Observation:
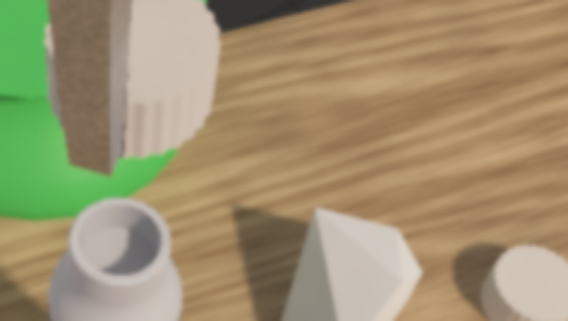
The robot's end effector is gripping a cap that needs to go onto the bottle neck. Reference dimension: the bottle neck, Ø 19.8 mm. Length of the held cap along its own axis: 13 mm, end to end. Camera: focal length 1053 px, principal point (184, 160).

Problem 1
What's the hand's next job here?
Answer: It's lined up and straight, so slide it straight on.
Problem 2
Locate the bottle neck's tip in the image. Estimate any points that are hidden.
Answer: (120, 239)
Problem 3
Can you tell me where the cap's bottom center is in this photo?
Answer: (130, 91)
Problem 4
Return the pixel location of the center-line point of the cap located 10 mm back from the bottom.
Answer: (132, 50)
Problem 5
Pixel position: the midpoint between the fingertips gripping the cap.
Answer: (131, 83)
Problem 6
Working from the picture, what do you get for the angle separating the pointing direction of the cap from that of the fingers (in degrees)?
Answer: 0.9°
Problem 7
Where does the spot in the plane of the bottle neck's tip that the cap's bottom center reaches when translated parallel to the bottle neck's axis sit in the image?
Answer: (118, 238)
